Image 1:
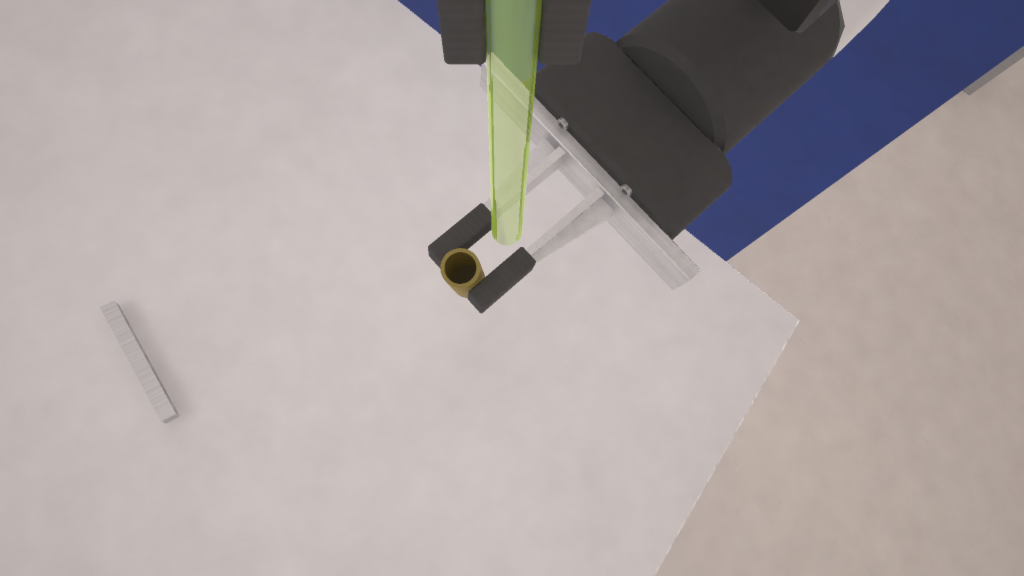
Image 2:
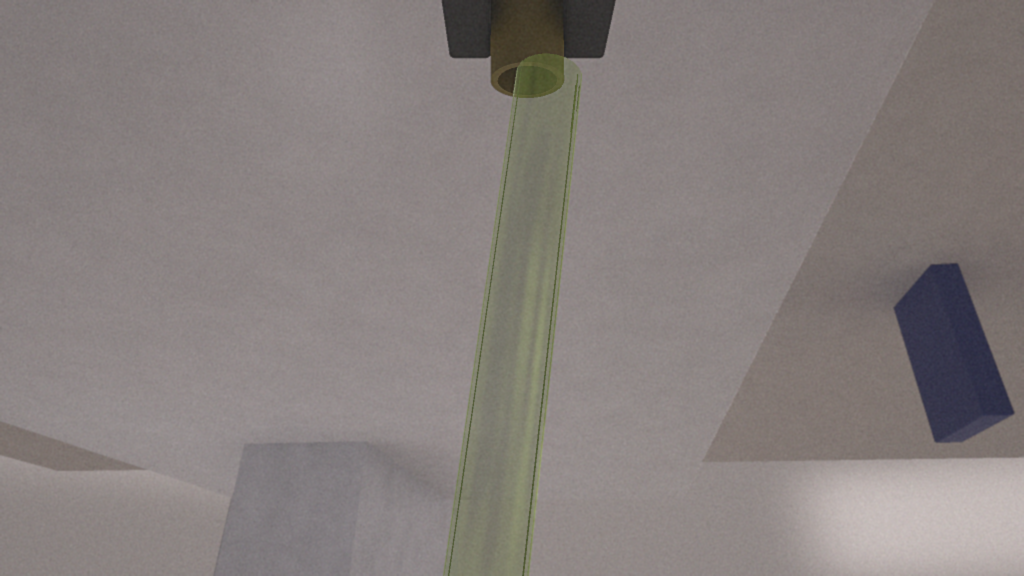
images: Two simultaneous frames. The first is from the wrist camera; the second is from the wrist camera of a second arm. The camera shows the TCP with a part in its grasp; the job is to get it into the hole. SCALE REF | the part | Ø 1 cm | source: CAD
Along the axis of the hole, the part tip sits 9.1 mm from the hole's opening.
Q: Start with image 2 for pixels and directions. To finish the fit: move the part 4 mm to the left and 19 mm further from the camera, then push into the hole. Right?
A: No. Tilt the part's rear end 7° to the right and 9° further from the camera, pivoting on its tip. Then make that move, and slide it straight in.
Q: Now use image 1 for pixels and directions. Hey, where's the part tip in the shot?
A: [507, 231]
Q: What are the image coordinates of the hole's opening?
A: [460, 267]
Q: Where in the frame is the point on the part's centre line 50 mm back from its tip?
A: [509, 150]
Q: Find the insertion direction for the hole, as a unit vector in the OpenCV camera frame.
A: [0.01, 0.12, 0.99]
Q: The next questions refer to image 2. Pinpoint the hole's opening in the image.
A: [527, 81]
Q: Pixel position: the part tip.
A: [549, 75]
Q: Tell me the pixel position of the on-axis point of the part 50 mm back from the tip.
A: [507, 407]
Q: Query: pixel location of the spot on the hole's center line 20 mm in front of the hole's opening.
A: [527, 185]
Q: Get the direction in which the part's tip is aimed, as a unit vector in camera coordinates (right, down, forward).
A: [0.12, -0.94, 0.31]
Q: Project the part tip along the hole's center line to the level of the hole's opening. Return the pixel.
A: [548, 20]
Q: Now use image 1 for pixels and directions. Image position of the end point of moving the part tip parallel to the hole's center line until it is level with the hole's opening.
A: [507, 236]
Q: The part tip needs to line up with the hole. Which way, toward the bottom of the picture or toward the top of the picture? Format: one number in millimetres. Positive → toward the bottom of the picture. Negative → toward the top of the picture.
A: 11
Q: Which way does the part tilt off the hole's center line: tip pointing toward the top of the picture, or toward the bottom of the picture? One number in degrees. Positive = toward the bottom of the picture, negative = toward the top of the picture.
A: 11
